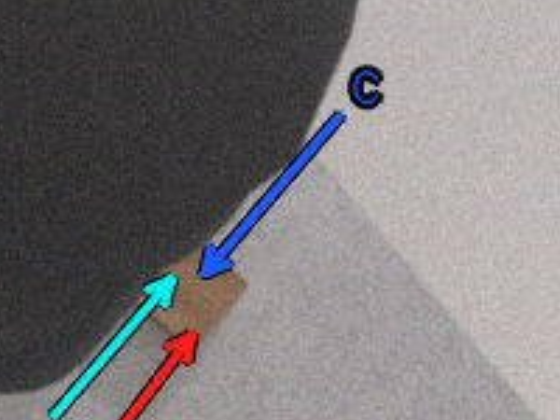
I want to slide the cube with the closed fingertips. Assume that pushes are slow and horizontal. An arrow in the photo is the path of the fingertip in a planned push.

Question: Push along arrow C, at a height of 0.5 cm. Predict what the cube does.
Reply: It slides along with almost no turn.
